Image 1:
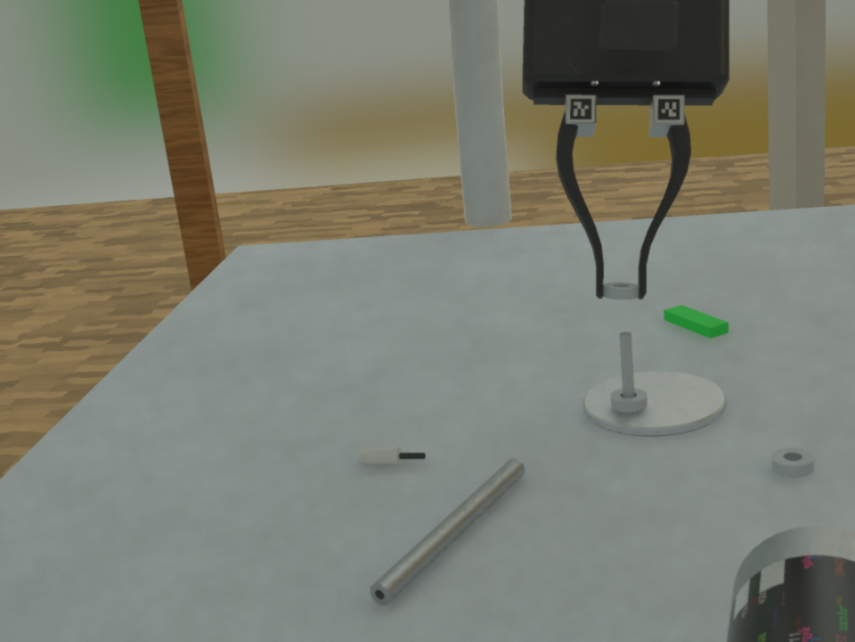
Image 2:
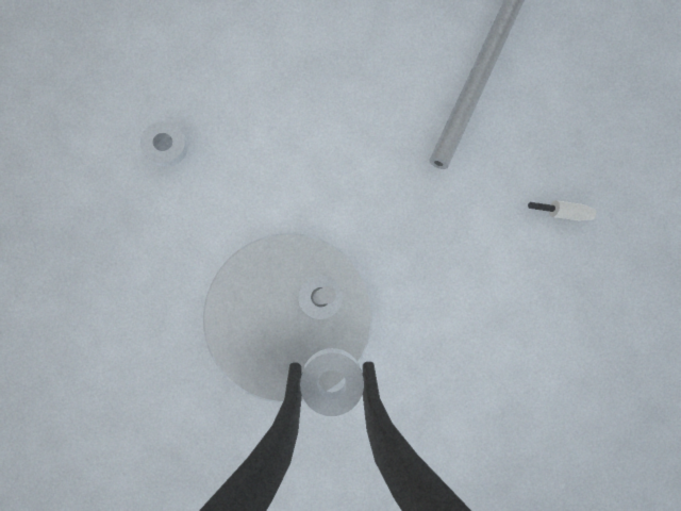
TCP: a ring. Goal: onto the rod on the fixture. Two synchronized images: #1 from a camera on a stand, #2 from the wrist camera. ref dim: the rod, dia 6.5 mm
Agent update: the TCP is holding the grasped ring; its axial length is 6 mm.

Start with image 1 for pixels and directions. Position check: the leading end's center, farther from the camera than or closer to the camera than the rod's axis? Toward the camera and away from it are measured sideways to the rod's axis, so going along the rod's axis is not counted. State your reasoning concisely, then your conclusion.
Leading end at (620, 296), rod at (625, 333)
Gap along the axis ≈ 12.0 mm
Pushed straight on, it lands at (621, 316)
Its miss has a component of 17.4 px farther from the camera
Scale that way ≈ 0.63 px/mm
Offset = 17.4 / 0.63 = 27.6 mm
Answer: Farther
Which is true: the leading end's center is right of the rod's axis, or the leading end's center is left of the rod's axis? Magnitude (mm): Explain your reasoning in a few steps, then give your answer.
Leading end at (620, 296), rod at (625, 333)
Gap along the axis ≈ 12.0 mm
Pushed straight on, it lands at (621, 316)
Its miss has a component of 2.7 px left
Scale that way ≈ 1.84 px/mm
Offset = 2.7 / 1.84 = 1.5 mm
Answer: 1.5 mm left
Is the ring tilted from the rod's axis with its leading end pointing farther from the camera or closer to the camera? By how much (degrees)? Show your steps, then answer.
Leading end at (620, 296)
10 mm back along its center line: (621, 278)
If it were straight, that would be at (619, 279)
The difference has a component of 0.8 px farther from the camera
At about 0.56 px/mm, that's 0.8 / 0.56 = 1.4 mm
Its back end leans asin(1.4 / 10) = 8° that way, so its leading end points closer to the camera
Answer: 8° closer
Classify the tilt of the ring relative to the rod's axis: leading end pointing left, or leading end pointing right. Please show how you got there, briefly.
Leading end at (620, 296)
10 mm back along its center line: (621, 278)
If it were straight, that would be at (619, 279)
The difference has a component of 1.6 px right
At about 1.83 px/mm, that's 1.6 / 1.83 = 0.9 mm
Its back end leans asin(0.9 / 10) = 5° that way, so its leading end points left
Answer: Left
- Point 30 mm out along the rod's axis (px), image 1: (622, 280)
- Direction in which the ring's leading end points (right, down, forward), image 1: [0.00, 0.98, 0.21]
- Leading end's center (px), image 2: (332, 378)
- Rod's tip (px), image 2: (327, 295)
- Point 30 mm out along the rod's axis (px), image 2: (336, 292)
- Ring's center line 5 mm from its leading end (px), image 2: (332, 383)
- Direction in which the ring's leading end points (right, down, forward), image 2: [-0.02, -0.01, 1.00]
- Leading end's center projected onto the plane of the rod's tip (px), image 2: (328, 372)
